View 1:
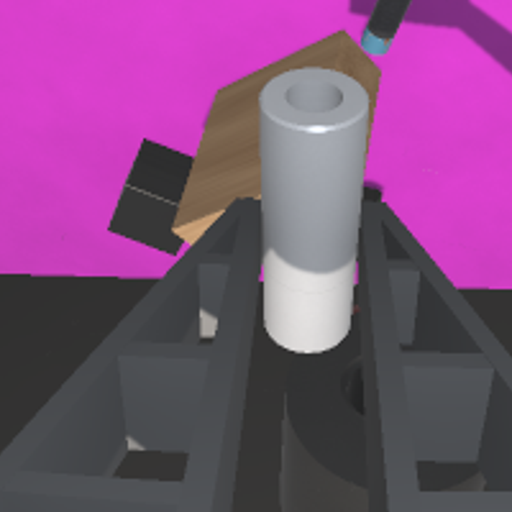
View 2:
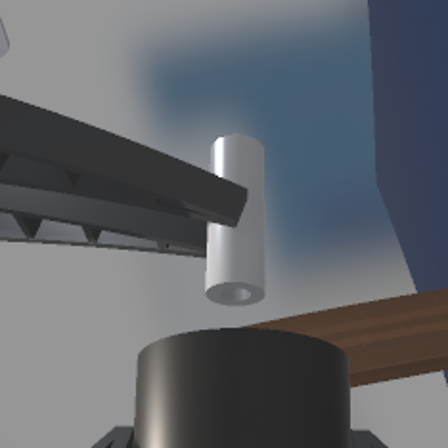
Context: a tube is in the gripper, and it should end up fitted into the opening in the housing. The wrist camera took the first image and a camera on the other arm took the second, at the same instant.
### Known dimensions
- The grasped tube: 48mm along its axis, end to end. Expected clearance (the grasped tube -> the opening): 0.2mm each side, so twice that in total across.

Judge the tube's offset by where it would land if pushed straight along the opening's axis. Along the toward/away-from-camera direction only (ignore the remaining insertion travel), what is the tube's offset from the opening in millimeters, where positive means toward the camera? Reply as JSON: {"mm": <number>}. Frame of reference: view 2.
{"mm": -17}
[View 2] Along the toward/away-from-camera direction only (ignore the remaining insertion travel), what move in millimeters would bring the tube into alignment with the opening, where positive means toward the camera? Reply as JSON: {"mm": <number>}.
{"mm": 17}
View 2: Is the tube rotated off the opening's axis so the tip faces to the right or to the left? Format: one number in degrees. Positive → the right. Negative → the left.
0.1
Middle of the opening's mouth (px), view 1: (386, 386)
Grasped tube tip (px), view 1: (307, 318)
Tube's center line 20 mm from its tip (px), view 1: (310, 238)
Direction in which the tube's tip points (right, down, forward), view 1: [0.01, 0.67, 0.74]
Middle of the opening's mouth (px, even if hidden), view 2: (251, 367)
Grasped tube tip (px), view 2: (235, 294)
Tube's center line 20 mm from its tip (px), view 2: (236, 229)
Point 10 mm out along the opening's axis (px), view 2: (252, 325)
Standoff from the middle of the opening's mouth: 25 mm
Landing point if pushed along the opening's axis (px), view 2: (233, 386)
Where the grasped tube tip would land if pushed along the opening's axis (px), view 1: (301, 399)
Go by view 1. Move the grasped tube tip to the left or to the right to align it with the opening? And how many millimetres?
17 mm right
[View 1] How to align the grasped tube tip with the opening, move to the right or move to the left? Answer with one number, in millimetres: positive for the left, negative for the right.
-17
